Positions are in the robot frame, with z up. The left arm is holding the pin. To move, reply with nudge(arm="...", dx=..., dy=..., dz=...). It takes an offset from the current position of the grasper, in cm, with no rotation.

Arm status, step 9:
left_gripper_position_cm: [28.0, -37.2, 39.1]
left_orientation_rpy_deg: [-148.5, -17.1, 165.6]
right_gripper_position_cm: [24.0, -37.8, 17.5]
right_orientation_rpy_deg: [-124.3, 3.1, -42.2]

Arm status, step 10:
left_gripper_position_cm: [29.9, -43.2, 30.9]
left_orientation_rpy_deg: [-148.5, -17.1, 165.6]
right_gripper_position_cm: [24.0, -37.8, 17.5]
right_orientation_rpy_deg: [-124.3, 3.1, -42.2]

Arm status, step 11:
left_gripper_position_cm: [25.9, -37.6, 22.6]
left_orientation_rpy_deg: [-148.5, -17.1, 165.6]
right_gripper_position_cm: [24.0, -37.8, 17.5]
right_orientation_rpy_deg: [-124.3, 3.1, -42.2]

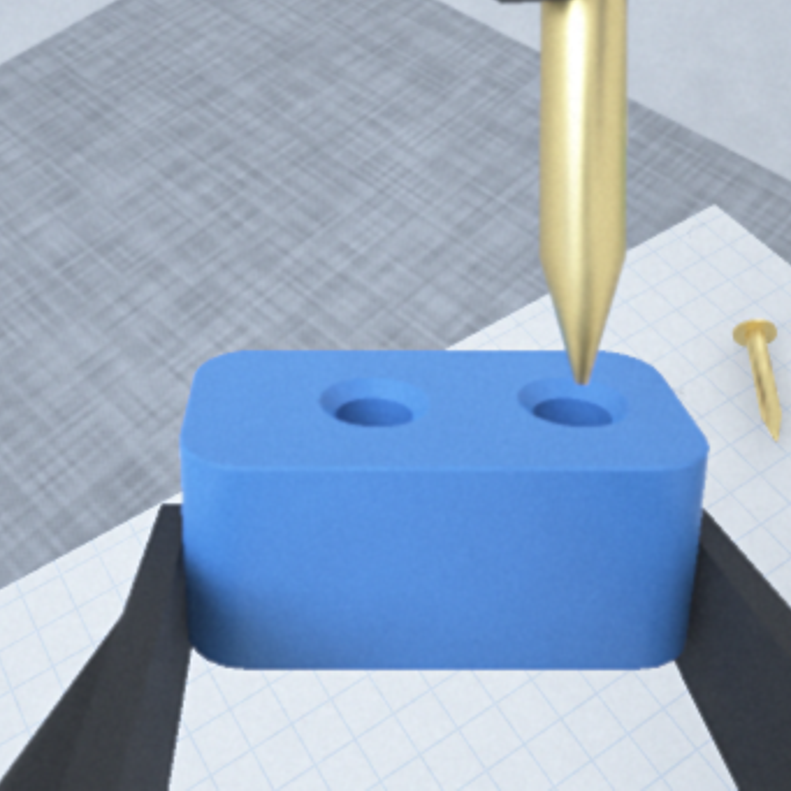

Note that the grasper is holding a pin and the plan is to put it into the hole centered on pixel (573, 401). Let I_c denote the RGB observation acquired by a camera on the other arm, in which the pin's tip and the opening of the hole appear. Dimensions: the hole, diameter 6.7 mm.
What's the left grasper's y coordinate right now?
-37.6 cm
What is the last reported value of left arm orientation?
[-148.5, -17.1, 165.6]
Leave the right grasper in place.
nudge(arm="right", dx=0.0, dy=0.0, dz=0.0)
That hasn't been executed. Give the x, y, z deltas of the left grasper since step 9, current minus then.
[-2.1, -0.4, -16.5]
